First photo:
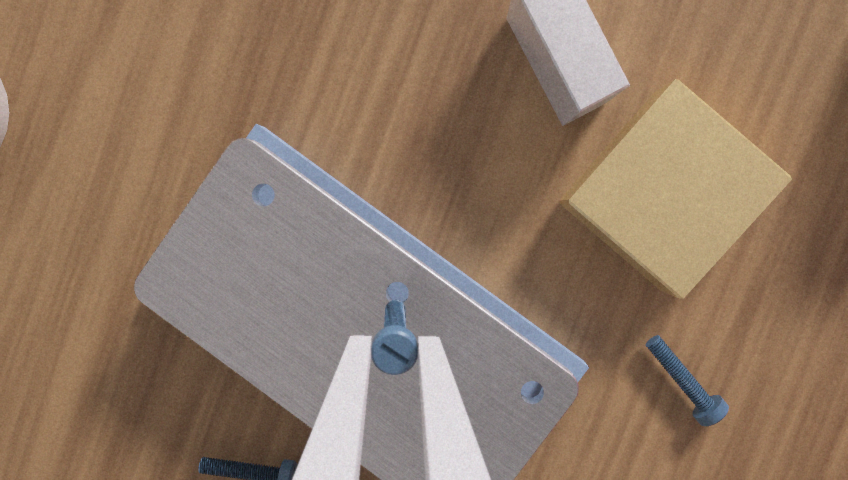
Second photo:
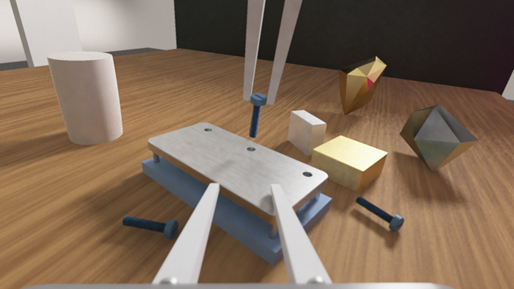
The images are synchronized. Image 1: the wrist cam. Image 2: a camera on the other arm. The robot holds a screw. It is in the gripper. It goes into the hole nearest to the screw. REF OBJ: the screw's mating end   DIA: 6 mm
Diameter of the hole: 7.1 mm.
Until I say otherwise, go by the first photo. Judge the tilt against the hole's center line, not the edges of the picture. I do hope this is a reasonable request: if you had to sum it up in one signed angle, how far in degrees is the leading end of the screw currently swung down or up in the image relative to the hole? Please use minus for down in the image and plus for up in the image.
+10°
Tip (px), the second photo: (252, 136)
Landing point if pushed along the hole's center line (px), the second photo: (251, 150)
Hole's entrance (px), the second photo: (251, 149)
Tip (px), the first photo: (395, 309)
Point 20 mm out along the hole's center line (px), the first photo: (390, 302)
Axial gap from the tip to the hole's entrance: 12.8 mm
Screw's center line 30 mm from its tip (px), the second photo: (258, 100)
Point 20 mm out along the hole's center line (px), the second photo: (252, 125)
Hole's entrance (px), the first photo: (397, 293)

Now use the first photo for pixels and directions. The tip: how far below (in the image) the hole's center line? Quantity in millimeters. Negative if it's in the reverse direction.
2.9

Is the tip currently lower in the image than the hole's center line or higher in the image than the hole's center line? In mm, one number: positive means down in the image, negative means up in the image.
2.9
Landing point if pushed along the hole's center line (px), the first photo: (399, 302)
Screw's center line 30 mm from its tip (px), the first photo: (394, 348)

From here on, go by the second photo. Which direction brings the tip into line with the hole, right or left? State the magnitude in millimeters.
Left, 0.5 mm

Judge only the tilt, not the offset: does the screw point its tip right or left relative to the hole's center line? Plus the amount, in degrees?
Left, 5°

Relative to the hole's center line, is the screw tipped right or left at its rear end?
Right
